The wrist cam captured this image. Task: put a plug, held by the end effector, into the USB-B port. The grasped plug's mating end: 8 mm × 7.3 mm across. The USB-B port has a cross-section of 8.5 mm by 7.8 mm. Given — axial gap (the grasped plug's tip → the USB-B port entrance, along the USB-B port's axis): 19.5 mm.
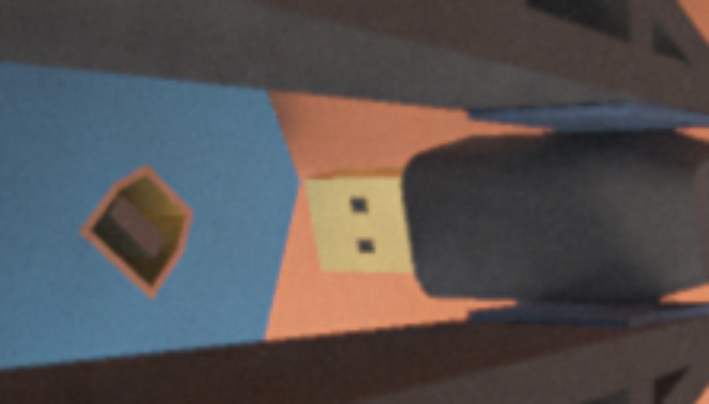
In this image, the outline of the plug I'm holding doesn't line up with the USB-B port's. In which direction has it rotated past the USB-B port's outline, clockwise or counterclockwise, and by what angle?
Clockwise, 36°.
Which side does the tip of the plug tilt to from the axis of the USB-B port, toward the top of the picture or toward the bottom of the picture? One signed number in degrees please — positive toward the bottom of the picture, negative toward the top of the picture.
0
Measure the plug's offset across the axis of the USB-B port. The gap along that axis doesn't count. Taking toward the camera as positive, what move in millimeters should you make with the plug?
4 mm
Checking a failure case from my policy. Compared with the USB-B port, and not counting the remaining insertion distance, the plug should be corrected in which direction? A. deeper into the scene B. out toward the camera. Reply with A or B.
B
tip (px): (339, 214)
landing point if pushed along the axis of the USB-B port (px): (183, 214)
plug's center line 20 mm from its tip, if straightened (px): (531, 214)
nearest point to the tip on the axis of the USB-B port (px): (302, 228)
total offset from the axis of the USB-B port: 5 mm
